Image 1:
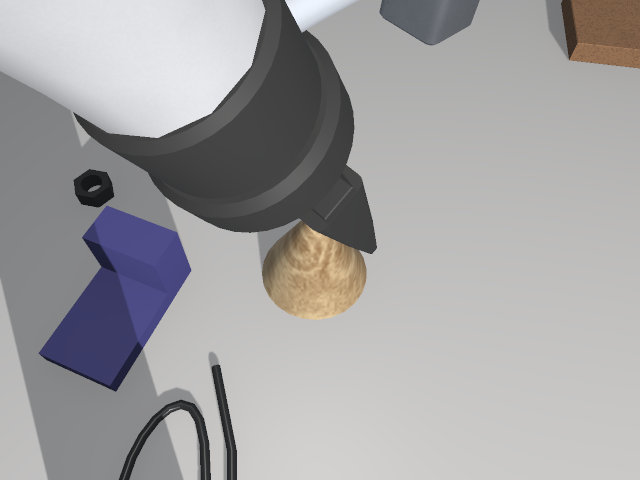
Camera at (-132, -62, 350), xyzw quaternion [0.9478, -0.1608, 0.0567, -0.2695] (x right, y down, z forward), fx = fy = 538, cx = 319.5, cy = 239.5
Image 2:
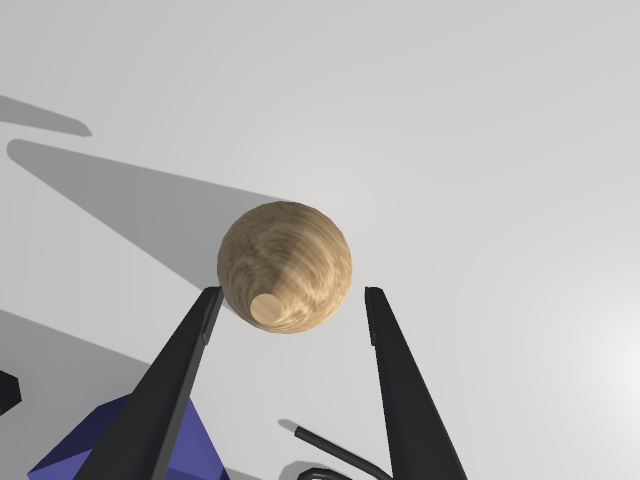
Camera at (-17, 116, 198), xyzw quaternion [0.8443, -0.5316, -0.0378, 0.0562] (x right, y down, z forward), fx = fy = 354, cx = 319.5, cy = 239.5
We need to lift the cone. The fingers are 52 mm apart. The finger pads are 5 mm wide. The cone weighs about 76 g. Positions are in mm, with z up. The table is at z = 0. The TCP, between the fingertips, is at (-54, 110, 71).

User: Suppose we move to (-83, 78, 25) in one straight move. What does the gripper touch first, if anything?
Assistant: The cone

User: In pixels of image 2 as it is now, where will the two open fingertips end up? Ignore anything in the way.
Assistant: (283, 342) and (384, 342)

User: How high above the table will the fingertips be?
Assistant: 25 mm

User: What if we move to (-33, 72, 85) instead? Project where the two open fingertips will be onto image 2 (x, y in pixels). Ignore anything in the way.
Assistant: (342, 297) and (501, 297)

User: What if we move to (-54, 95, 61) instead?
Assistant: (265, 299) and (395, 300)

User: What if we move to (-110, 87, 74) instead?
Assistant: (217, 444) and (353, 445)
